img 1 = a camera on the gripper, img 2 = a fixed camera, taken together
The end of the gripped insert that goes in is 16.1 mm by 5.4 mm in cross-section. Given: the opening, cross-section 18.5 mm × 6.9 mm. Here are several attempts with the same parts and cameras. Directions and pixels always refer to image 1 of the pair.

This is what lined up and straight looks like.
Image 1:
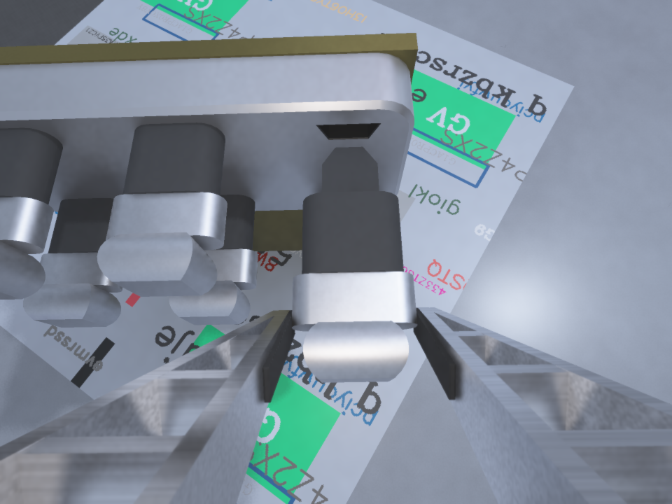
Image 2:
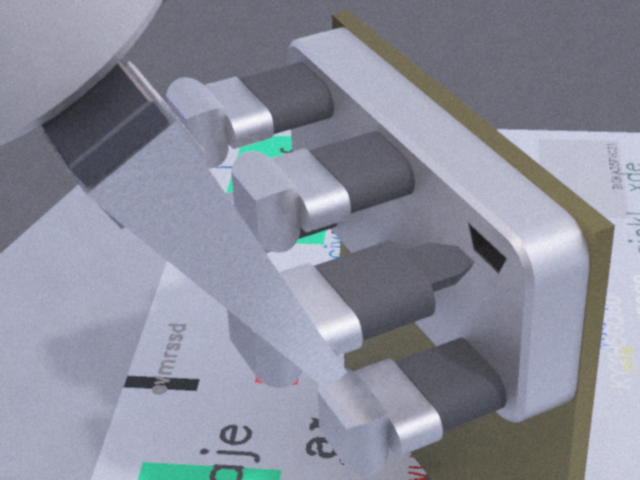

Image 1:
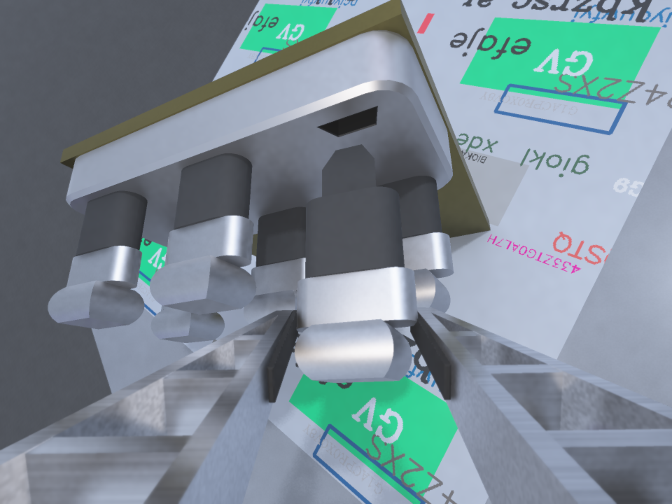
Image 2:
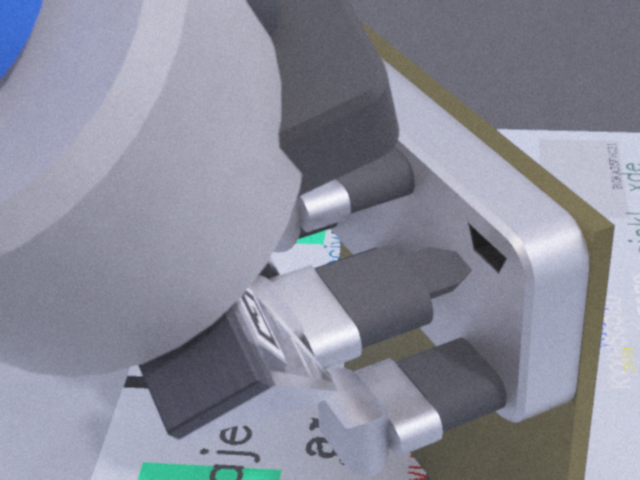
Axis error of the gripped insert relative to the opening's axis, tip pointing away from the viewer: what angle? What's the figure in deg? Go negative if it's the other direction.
0

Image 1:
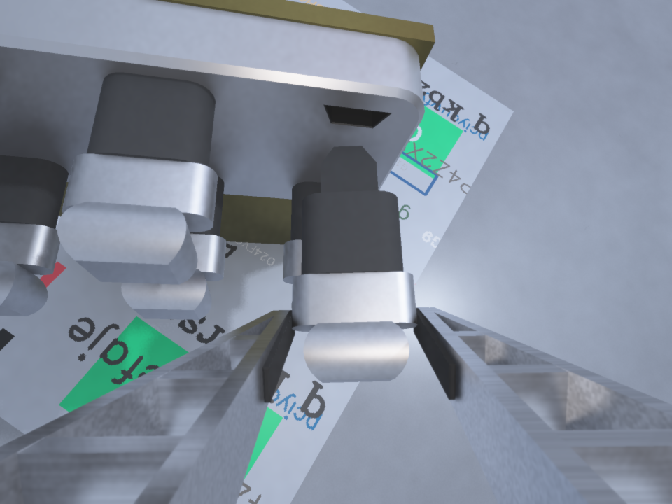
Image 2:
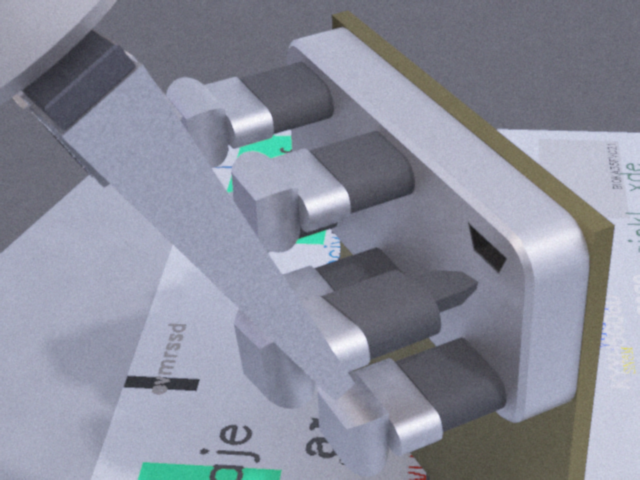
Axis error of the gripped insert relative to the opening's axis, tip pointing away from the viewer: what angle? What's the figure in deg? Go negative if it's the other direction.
-1

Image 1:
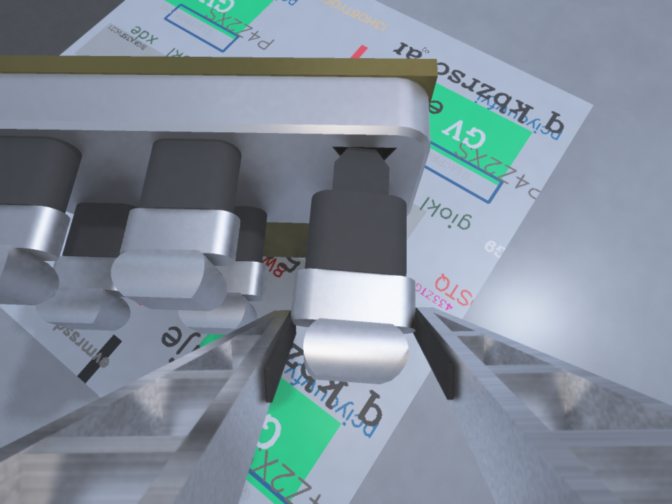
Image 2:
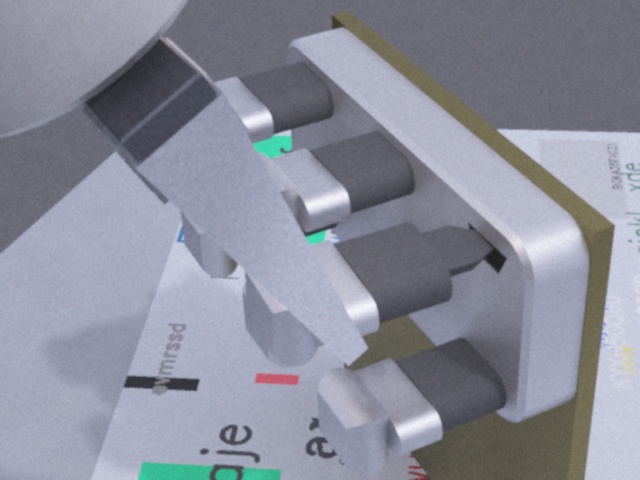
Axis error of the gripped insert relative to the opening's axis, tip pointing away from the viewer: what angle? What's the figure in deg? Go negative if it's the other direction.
1

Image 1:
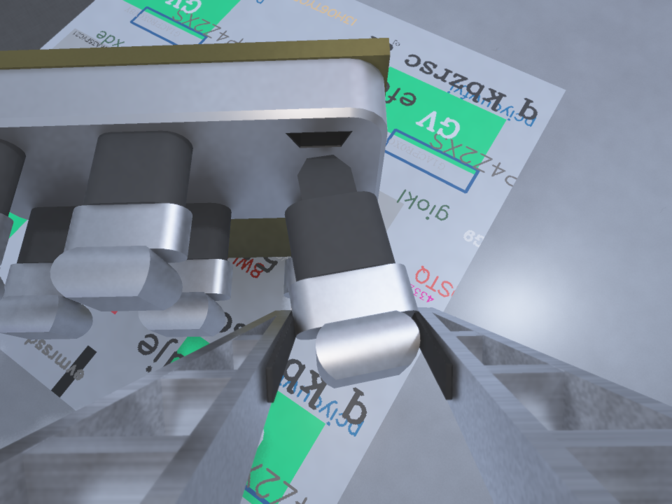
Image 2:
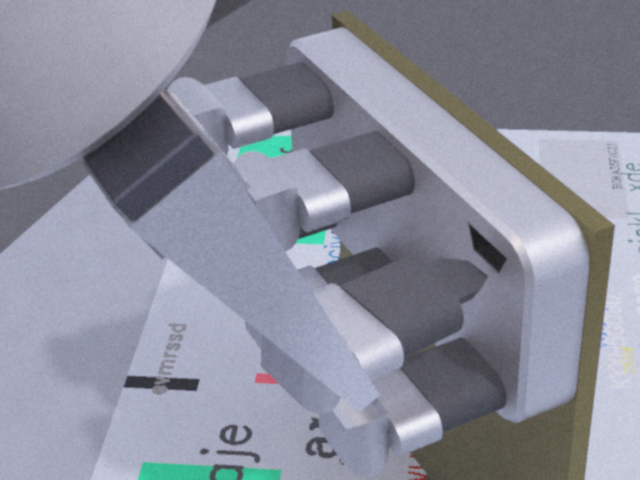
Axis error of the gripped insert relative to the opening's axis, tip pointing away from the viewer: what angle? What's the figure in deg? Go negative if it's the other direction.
5
